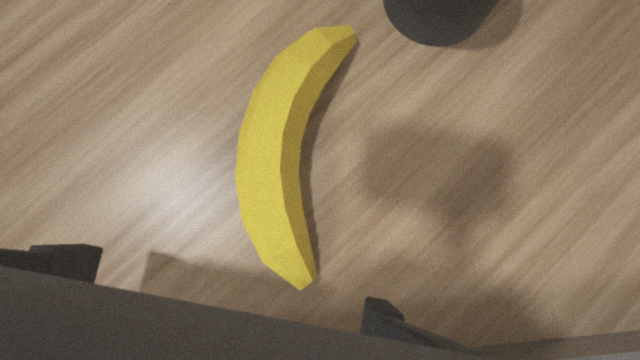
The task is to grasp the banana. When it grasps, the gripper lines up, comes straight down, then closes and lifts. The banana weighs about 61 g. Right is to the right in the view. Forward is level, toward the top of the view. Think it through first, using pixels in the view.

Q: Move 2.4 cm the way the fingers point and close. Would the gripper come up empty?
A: Open fingertips: (128, 268) and (355, 310)
Their height above the table: 1.0 cm
Way in: clear.
The fingers overlap it by 0.3 cm from their tips.
They meet a corner or a slope.
That's too steep for friction to hold.
Answer: Yes.
